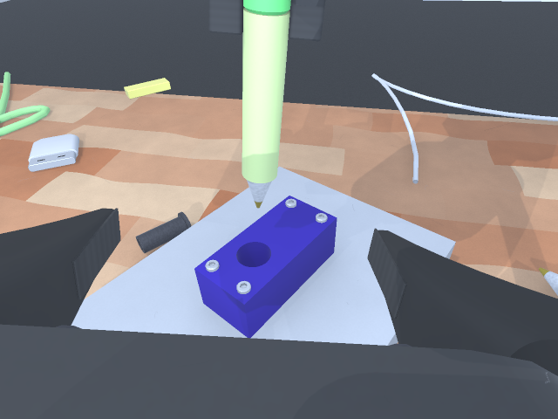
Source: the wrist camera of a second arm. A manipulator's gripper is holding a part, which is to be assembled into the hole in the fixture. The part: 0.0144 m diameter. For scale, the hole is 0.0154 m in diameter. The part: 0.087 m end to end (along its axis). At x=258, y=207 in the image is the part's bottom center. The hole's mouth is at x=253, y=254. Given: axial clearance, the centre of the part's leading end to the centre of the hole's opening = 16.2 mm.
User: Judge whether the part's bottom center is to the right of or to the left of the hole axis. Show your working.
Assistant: Bottom at x=258, y=207, hole at x=253, y=254
Gap along the axis ≈ 16.2 mm
Pushed straight in, it lands at x=260, y=234
Its miss has a component of 8.6 px to the right
Scale that way ≈ 2.21 px/mm
Offset = 8.6 / 2.21 = 3.9 mm
Answer: right
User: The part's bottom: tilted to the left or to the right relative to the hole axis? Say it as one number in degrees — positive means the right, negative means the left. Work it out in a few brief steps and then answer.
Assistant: Bottom at x=258, y=207
50 mm back along its center line: x=262, y=98
If it were straight, that would be at x=248, y=97
The difference has a component of 14.1 px to the right
At about 2.82 px/mm, that's 14.1 / 2.82 = 5.0 mm
Its rear end leans asin(5.0 / 50) = 6° that way, so its bottom points to the left
Answer: -6
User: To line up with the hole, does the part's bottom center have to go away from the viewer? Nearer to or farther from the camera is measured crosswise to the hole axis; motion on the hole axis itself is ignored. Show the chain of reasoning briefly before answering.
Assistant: Bottom at x=258, y=207, hole at x=253, y=254
Gap along the axis ≈ 16.2 mm
Pushed straight in, it lands at x=260, y=234
Its miss has a component of 19.1 px away from the viewer
Scale that way ≈ 1.55 px/mm
Offset = 19.1 / 1.55 = 12.3 mm
Answer: no
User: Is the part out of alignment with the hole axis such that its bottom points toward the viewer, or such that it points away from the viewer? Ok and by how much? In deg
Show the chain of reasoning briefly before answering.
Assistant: If it were straight, the part would be seen about 51° from end-on
It's seen about 51° from end-on
Its rear end leans 51 - 51 = 0°
Answer: 0°
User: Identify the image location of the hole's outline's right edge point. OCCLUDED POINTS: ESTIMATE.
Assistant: x=271, y=252
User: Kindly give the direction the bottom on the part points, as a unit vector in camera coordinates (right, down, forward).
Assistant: [-0.07, 0.77, 0.63]
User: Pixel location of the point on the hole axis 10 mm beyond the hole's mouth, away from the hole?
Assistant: x=252, y=237
